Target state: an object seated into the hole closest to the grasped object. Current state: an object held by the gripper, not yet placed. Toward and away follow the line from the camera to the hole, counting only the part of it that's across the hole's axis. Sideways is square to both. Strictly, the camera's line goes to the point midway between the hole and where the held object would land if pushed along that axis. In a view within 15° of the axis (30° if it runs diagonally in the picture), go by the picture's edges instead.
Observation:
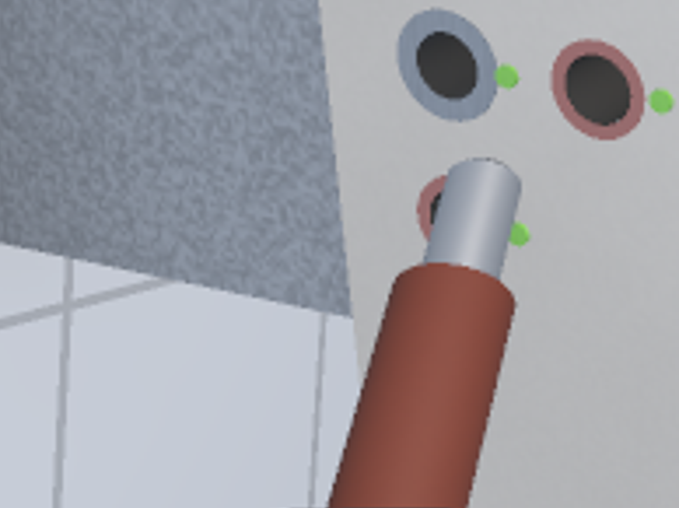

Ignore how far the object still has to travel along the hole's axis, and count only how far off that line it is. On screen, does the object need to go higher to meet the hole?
Yes

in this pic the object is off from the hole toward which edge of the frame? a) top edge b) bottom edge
b

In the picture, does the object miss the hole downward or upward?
It misses downward in the picture.

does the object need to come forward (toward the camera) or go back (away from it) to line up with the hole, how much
forward, 4.1 mm

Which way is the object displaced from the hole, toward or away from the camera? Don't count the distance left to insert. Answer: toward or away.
away

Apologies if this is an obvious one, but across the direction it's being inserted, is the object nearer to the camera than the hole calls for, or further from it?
further

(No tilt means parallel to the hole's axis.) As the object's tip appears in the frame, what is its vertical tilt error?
Tip tilted up
